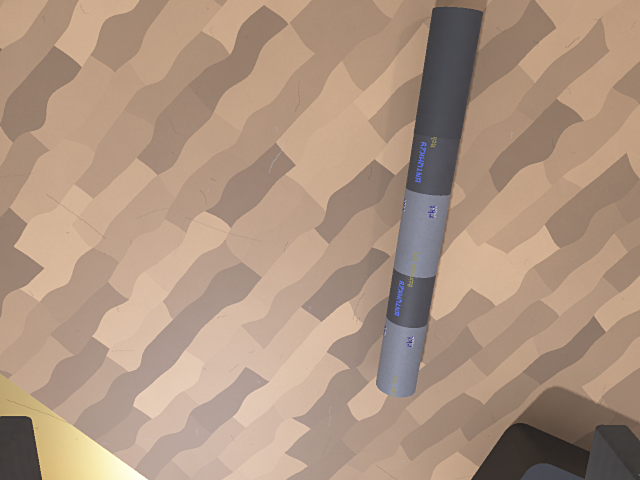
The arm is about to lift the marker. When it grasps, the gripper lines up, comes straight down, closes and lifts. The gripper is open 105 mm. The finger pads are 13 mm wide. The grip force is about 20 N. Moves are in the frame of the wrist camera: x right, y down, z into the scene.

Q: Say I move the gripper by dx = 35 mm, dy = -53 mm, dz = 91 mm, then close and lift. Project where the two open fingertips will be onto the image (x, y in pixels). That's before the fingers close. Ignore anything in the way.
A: (269, 204) and (558, 209)

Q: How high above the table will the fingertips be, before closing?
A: 7 mm

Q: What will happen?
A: It's held firmly, and lifts cleanly.

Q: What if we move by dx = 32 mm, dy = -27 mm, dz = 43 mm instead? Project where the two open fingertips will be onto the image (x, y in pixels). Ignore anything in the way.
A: (241, 289) and (626, 295)
